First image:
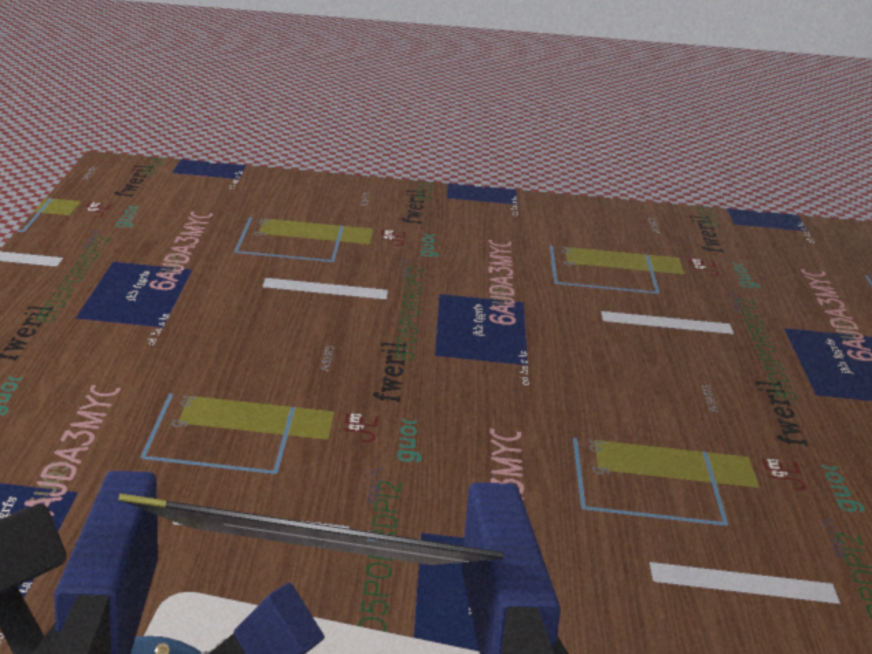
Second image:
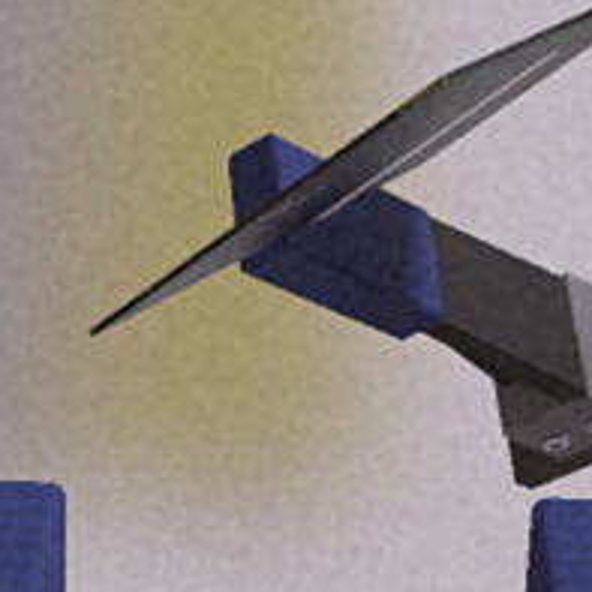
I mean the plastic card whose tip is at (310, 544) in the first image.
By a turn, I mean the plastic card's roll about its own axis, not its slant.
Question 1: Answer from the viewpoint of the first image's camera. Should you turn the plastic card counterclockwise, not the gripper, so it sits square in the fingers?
yes
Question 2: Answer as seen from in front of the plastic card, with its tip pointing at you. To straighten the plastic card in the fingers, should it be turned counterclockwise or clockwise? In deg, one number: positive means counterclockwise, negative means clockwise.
-7
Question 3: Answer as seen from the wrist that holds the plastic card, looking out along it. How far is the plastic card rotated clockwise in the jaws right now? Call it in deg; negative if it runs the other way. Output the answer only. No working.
+7
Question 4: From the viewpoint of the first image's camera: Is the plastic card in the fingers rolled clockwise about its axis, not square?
yes
